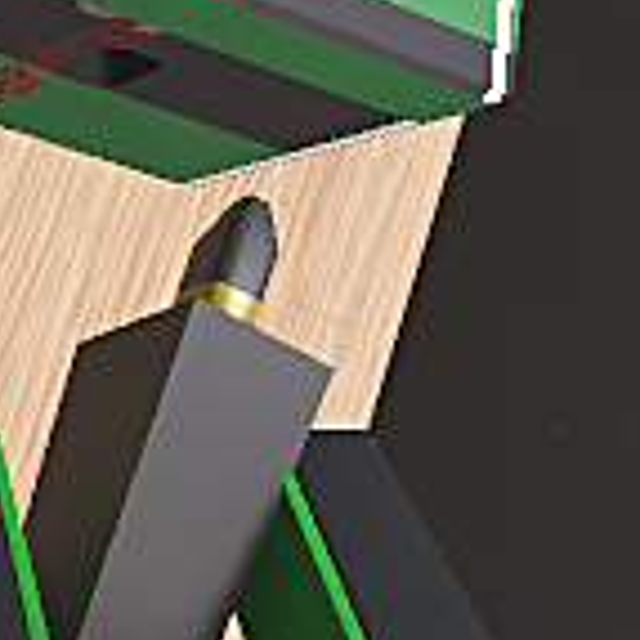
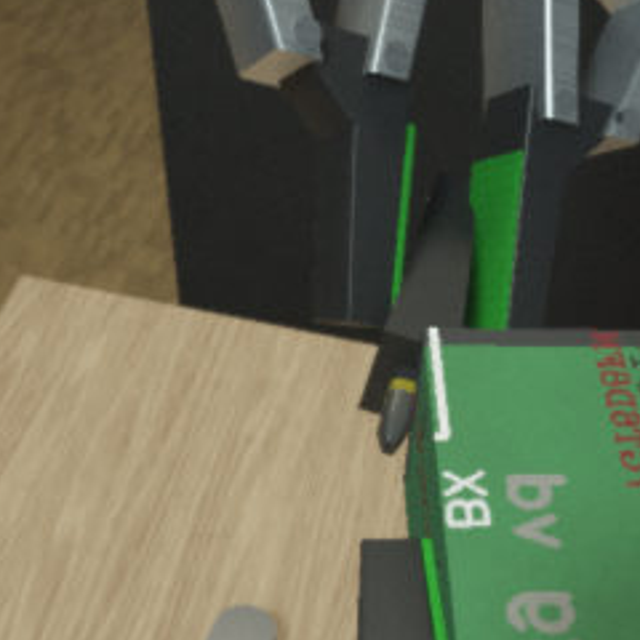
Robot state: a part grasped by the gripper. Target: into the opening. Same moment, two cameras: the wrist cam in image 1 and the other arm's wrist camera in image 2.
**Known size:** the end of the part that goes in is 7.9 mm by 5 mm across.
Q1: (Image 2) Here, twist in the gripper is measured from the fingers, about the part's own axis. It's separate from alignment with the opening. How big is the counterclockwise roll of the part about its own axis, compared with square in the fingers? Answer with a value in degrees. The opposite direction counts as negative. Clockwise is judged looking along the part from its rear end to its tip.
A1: -12

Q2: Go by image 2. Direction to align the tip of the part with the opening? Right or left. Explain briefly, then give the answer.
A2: Tip at [389, 448], opening at [556, 401]
Gap along the axis ≈ 1.3 mm
Pushed straight in, it lands at [389, 455]
Its miss has a component of 172.1 px left
Scale that way ≈ 6.45 px/mm
Offset = 172.1 / 6.45 = 26.7 mm
Answer: right

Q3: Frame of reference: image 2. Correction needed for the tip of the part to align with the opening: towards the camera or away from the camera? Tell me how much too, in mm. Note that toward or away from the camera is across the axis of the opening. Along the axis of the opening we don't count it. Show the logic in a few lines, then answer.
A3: Image 2: tip at [389, 448], opening at [556, 401]
Image 1: tip at [251, 204], opening at [107, 68]
Let g be the gap along the axis, d the offset away from image 2's camera, and s the offset to the right in image 2
s ≈ -26.7 mm
In image 2 it looks -1.9 mm out along the axis: 0.78 g - 0.62 d - 0.07 s = -1.9
In image 1 it looks 9.9 mm out along the axis: 0.94 g + 0.25 d - 0.25 s = 9.9
Solving: g = 1.4 mm, d = 7.8 mm
Answer: 7.8 mm towards

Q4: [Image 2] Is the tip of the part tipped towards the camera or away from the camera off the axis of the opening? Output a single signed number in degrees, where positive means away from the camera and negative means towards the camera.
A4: -3

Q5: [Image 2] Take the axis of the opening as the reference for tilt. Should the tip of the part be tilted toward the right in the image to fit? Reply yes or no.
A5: yes

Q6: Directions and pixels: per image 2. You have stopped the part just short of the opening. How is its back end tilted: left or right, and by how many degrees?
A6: Right, 14°

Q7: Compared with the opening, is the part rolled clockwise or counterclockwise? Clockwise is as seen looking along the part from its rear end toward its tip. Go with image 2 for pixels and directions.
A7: counterclockwise

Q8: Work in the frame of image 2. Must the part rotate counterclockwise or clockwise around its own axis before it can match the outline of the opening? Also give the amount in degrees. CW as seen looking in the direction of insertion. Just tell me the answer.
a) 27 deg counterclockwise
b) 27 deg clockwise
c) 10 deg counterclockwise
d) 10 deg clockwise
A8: d
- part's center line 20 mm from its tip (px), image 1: [175, 417]
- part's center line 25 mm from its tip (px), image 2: [416, 337]
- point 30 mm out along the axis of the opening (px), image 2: [528, 265]
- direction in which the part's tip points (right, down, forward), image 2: [-0.17, 0.78, -0.60]
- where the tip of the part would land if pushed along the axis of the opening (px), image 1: [253, 189]

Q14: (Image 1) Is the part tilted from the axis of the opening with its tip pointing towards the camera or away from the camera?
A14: away
